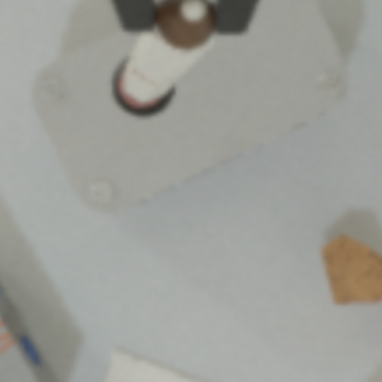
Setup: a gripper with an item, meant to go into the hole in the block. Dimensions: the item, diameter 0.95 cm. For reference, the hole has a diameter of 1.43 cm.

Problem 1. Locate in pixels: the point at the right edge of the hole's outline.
[175, 85]
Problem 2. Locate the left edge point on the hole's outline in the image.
[111, 85]
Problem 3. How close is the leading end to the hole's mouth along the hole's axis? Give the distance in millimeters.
Can't tell exactly from nearly end-on: probably 0 to 29 mm. A side view would help.
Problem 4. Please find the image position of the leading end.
[141, 85]
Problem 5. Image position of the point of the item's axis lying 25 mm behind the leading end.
[148, 76]
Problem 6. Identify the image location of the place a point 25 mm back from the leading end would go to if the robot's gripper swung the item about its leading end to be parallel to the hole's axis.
[137, 75]
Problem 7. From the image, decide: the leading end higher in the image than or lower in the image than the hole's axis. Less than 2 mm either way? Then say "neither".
neither
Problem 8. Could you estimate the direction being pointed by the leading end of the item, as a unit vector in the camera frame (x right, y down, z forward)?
[-0.13, 0.00, 0.99]
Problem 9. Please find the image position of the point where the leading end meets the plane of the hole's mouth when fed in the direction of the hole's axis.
[143, 90]
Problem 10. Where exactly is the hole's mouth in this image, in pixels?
[143, 85]
